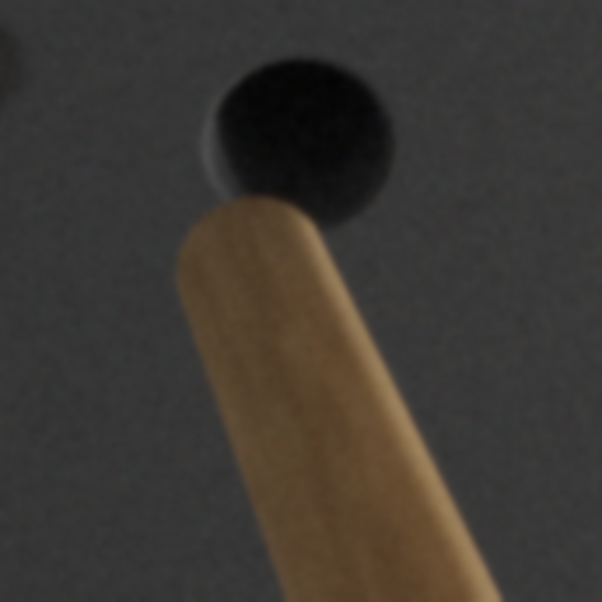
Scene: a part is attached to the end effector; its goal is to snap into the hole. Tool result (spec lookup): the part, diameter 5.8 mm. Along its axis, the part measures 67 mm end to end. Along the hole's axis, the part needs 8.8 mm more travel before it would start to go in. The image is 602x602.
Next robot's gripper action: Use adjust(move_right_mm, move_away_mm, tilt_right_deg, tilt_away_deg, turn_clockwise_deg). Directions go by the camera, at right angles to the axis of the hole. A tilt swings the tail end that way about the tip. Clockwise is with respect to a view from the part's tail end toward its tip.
adjust(1.4, -1.7, -10, 7, 0)
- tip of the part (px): (250,268)
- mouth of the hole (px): (298,144)
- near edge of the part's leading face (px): (256,197)
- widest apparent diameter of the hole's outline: 178 px
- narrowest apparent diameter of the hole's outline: 164 px
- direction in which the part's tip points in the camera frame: [-0.23, -0.15, 0.96]
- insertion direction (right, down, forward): [-0.04, -0.24, 0.97]
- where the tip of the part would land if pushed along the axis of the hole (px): (260,178)
